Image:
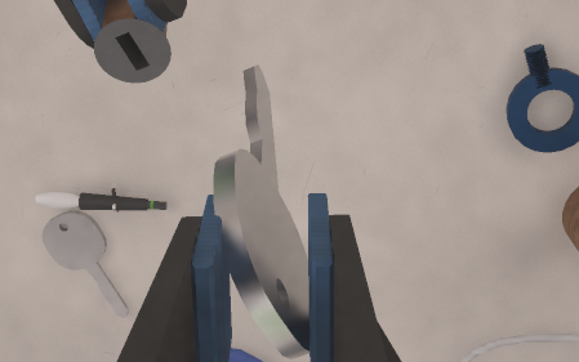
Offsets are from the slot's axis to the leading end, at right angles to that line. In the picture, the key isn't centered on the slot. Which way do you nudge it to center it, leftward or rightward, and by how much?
Leftward, 20.4 mm
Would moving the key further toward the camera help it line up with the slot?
Yes
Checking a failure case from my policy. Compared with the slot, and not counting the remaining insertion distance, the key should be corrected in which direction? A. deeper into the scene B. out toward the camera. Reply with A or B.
B
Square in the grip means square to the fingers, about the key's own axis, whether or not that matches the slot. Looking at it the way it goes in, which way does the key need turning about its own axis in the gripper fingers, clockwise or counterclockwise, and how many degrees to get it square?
23° clockwise
